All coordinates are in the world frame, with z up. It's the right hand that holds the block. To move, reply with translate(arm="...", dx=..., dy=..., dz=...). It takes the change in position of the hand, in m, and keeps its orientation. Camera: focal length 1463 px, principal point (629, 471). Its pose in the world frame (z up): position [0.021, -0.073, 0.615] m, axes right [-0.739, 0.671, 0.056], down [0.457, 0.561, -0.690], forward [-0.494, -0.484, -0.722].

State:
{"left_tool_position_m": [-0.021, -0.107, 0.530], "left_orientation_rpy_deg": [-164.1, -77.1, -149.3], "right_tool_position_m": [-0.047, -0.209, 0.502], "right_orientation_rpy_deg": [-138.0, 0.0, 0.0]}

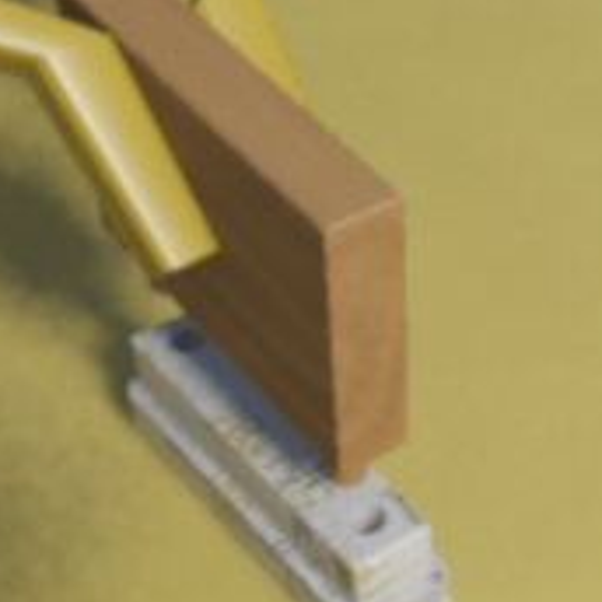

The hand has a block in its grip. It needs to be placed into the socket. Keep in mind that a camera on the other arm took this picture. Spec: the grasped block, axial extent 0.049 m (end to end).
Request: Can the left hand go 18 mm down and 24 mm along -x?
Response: translate(arm="left", dx=-0.024, dy=0.000, dz=-0.018)
